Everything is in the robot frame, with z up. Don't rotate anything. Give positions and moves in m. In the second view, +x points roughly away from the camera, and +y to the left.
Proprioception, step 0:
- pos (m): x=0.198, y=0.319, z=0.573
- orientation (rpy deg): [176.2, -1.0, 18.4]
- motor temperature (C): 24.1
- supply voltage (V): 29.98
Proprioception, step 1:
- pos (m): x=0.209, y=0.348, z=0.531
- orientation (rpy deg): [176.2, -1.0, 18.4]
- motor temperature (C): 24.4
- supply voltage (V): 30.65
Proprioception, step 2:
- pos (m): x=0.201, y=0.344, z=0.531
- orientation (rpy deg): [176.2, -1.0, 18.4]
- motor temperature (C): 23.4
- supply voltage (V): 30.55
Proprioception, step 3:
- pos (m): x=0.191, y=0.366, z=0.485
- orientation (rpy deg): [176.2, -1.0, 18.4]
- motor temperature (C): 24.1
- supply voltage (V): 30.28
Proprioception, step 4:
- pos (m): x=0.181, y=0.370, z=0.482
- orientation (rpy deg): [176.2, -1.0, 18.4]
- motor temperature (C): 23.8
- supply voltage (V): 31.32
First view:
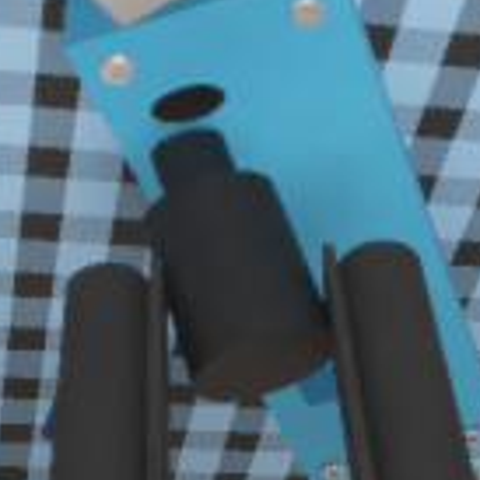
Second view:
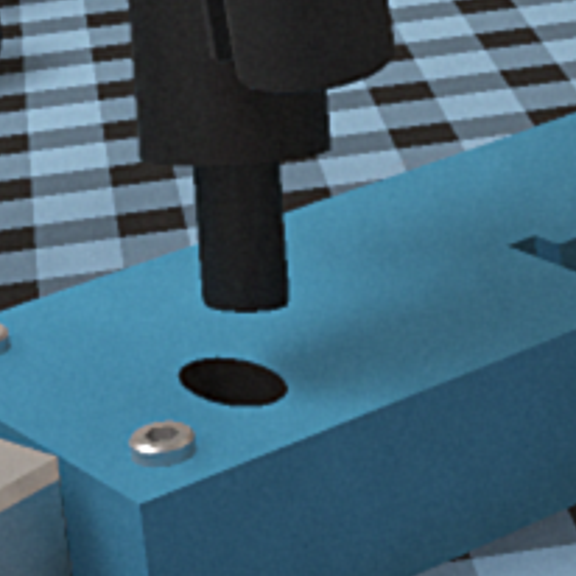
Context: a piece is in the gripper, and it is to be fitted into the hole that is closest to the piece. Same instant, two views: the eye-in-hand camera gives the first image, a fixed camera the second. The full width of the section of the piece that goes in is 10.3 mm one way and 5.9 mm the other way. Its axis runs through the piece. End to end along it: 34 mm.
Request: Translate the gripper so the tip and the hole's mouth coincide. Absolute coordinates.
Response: x=0.181, y=0.372, z=0.476
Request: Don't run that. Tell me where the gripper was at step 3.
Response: x=0.191, y=0.366, z=0.485
